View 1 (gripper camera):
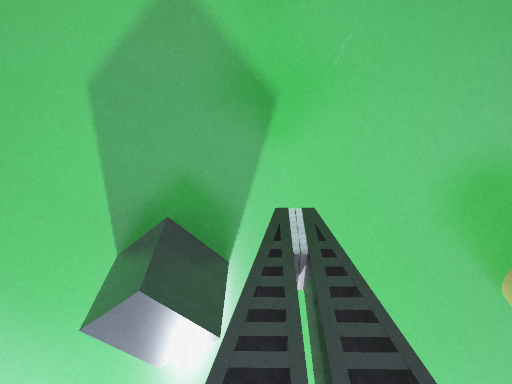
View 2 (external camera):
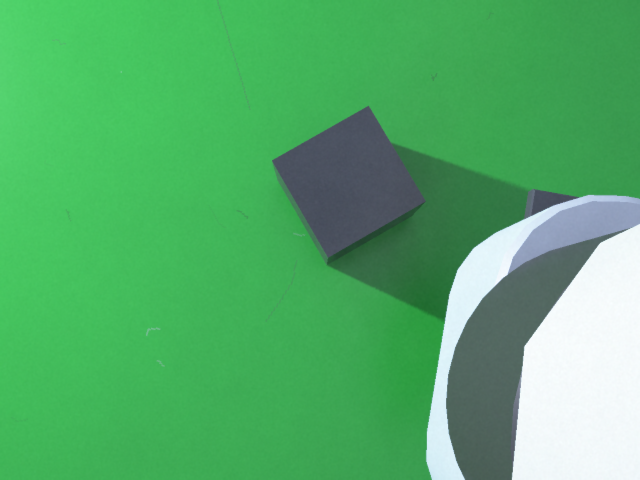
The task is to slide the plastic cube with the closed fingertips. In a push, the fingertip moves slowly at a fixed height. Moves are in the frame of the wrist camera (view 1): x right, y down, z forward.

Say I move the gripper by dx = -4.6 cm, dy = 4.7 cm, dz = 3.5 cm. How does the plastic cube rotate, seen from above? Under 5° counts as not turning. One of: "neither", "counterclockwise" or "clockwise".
clockwise

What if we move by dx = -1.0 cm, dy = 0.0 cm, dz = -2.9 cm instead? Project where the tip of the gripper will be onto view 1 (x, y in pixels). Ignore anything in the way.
(266, 239)

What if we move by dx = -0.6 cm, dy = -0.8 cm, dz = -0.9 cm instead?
(277, 205)

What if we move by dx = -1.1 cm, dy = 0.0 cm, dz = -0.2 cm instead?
(261, 227)

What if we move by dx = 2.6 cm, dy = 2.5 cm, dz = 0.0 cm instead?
(368, 300)
